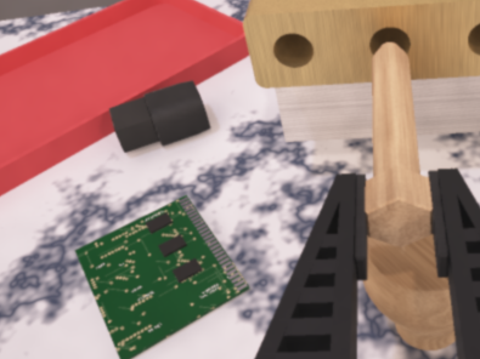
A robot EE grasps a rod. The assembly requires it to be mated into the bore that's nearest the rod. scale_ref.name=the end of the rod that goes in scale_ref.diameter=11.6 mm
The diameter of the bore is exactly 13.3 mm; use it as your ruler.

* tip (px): (389, 50)
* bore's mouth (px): (390, 44)
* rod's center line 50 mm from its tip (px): (395, 156)
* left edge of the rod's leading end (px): (379, 51)
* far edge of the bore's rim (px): (390, 61)
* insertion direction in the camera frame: [0.02, -0.61, 0.79]
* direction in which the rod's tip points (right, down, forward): [0.02, -0.61, 0.79]
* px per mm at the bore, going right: 3.1
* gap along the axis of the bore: 0.34 cm
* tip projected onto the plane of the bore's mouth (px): (389, 45)
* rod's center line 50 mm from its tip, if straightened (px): (395, 156)
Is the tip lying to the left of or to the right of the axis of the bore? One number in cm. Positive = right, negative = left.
-0.02
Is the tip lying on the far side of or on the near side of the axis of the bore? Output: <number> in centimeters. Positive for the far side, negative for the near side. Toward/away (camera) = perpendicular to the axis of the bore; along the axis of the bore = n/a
+0.01
